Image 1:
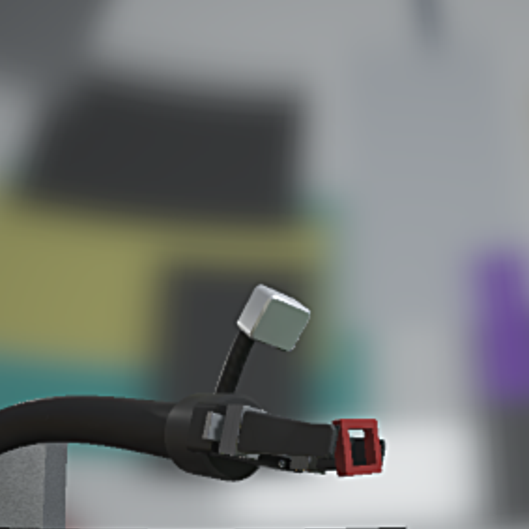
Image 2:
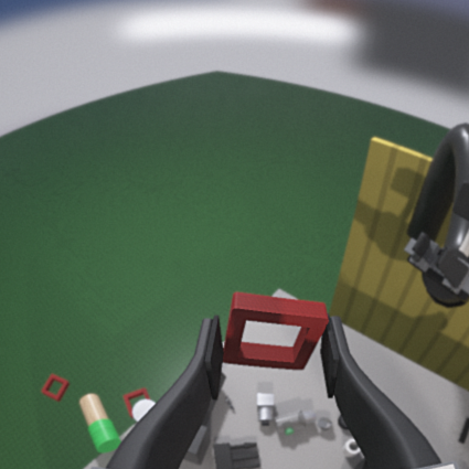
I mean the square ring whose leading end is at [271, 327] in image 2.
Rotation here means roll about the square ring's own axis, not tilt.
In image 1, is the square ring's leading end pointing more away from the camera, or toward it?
Toward

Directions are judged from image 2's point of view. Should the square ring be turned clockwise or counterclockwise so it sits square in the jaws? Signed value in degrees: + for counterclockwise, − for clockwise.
12

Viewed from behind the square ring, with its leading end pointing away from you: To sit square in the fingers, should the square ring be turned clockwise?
No
